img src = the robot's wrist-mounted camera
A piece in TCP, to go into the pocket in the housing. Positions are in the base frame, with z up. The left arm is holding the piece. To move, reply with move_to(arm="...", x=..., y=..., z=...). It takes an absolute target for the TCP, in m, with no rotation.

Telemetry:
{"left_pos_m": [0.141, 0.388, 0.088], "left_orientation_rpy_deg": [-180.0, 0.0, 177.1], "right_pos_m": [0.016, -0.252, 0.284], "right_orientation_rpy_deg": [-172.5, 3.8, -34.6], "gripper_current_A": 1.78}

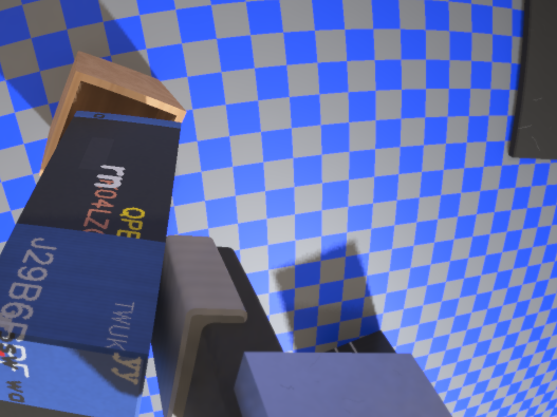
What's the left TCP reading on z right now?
0.088 m
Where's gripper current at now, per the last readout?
1.78 A
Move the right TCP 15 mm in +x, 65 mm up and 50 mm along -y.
move_to(arm="right", x=0.031, y=-0.302, z=0.349)
